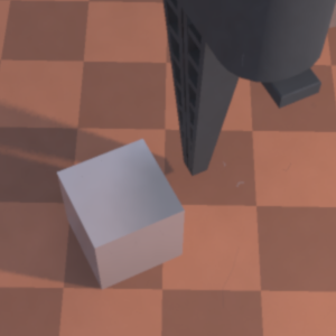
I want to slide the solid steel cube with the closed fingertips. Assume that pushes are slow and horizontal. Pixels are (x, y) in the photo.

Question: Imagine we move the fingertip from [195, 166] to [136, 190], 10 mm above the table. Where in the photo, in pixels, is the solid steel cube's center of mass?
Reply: [122, 215]

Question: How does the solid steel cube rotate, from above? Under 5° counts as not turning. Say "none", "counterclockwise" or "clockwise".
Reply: counterclockwise
